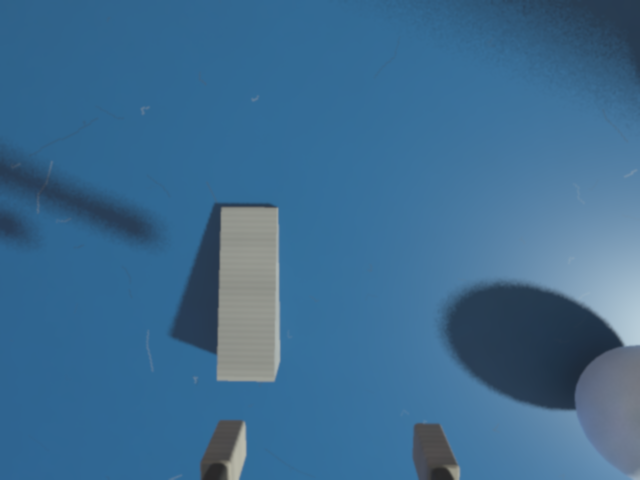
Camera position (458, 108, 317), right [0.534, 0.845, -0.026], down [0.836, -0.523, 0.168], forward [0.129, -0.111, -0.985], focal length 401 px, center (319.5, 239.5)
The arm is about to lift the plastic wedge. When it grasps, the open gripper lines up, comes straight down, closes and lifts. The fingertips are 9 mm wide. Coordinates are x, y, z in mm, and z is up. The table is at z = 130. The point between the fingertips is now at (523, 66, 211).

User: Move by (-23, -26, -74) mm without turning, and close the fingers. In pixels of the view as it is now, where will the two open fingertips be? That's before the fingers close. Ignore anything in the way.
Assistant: (206, 325) and (308, 326)

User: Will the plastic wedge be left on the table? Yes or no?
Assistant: No

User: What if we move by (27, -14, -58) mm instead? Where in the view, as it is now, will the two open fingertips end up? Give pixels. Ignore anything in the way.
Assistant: (281, 415) and (390, 416)

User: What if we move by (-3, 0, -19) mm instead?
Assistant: (253, 395) and (398, 397)

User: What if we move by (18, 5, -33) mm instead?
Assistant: (300, 411) and (429, 413)

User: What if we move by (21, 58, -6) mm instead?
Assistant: (448, 389) and (613, 391)

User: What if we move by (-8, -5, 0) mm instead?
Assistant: (218, 424) and (385, 427)
